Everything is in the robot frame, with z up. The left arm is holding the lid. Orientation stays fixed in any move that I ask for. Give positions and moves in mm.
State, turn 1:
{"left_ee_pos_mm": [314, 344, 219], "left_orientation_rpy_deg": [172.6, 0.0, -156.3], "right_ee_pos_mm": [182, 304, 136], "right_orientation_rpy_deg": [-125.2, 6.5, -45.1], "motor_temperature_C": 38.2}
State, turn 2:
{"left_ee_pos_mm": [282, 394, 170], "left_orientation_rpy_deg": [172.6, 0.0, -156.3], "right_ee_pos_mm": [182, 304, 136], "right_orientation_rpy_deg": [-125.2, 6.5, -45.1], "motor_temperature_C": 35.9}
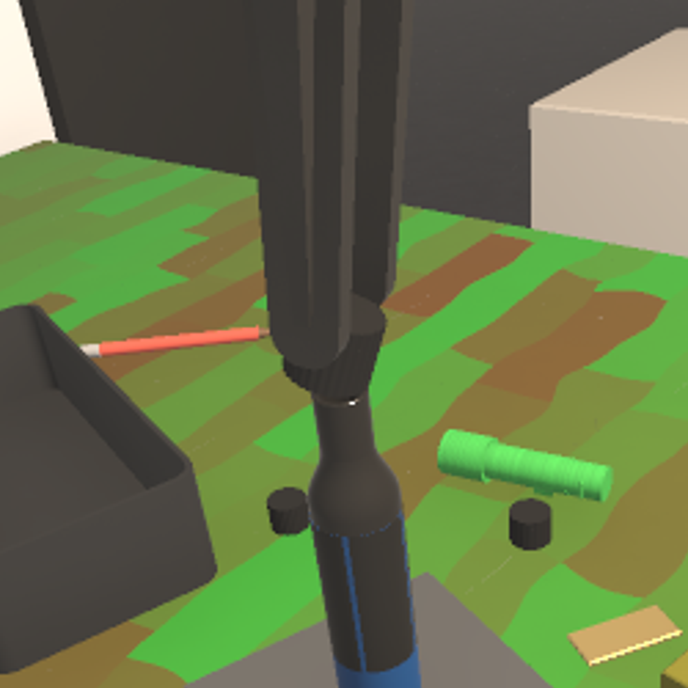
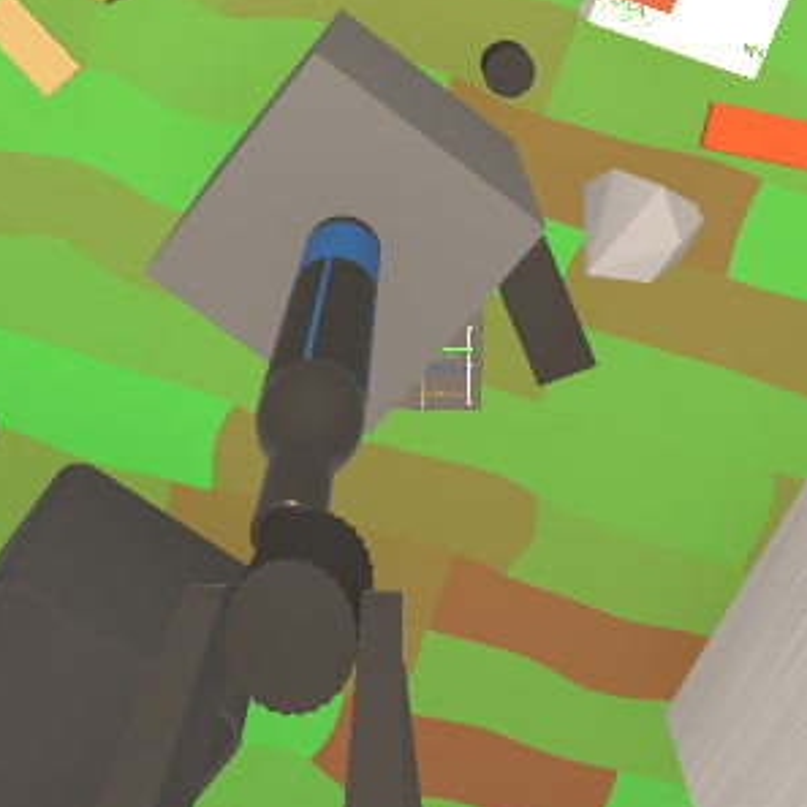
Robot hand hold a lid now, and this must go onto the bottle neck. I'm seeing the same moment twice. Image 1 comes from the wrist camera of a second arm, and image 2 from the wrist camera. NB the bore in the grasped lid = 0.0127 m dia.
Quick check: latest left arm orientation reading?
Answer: [172.6, 0.0, -156.3]

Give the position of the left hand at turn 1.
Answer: [314, 344, 219]

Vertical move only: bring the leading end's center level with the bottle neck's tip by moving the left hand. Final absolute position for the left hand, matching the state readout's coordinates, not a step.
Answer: [282, 394, 164]
